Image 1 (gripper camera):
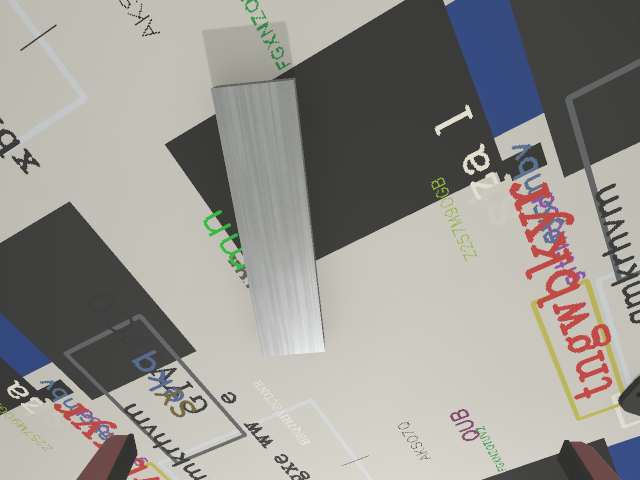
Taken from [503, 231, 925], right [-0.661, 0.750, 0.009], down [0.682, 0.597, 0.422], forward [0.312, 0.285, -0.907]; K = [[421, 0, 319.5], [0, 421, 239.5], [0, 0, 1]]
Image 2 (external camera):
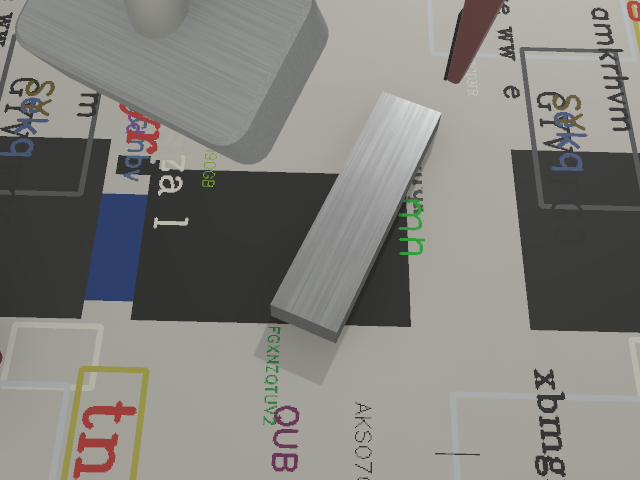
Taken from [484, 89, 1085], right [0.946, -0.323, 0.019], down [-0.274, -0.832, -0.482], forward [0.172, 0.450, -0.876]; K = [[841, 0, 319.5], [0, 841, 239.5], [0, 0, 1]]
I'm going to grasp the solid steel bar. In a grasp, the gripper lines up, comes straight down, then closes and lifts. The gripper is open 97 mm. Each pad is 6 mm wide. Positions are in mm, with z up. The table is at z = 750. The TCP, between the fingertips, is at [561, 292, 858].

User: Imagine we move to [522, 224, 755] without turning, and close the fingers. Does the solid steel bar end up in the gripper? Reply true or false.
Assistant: false

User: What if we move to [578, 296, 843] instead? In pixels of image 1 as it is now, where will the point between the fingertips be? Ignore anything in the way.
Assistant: [313, 438]

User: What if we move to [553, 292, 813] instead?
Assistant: [357, 310]

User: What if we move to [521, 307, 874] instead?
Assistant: [579, 447]
